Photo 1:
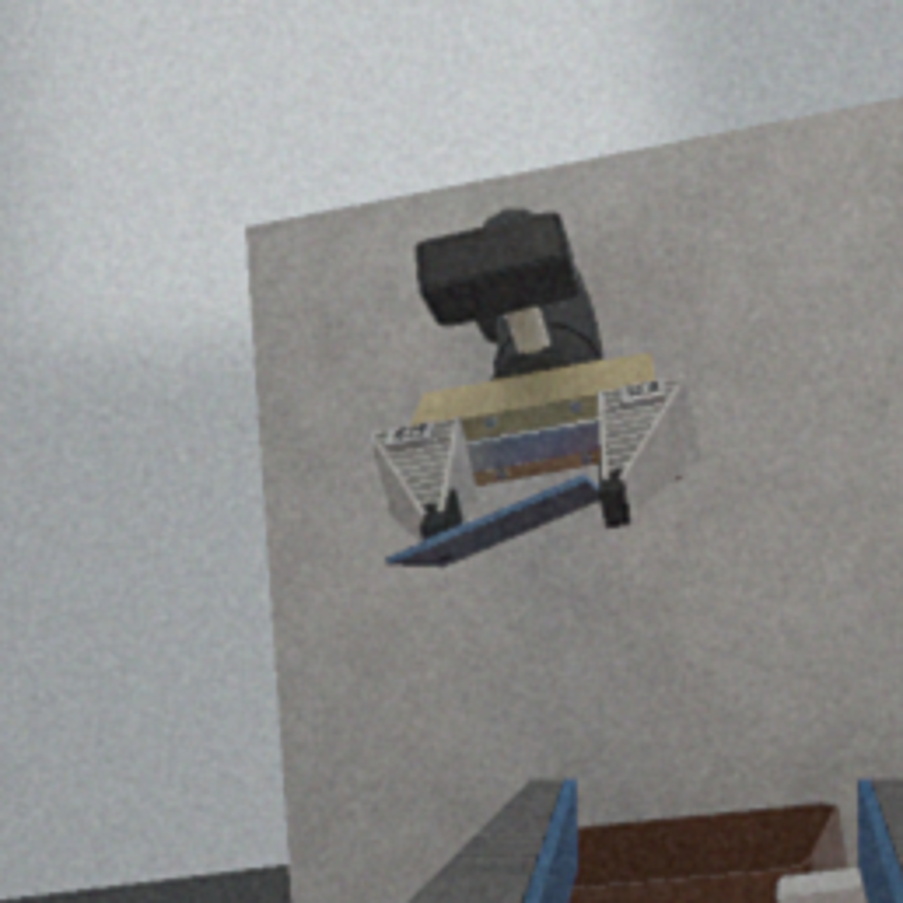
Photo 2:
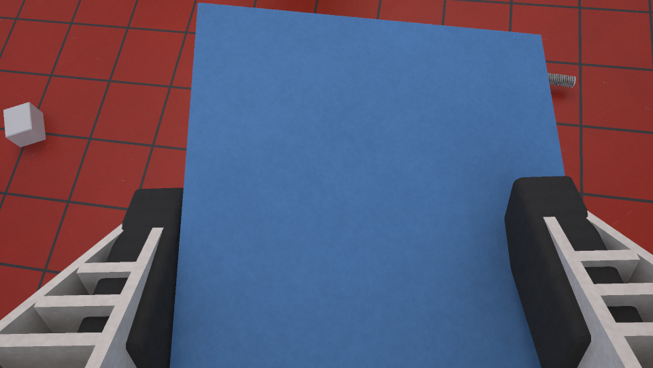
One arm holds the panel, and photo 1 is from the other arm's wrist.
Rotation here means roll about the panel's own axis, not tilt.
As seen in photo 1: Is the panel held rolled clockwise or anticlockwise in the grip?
Anticlockwise
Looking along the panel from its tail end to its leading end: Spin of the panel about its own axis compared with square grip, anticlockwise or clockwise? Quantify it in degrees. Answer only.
12° clockwise
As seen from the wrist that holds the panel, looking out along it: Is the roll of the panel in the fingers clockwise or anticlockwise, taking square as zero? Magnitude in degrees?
12° clockwise
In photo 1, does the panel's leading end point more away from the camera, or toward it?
Toward
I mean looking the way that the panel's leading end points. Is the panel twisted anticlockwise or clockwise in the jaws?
Clockwise
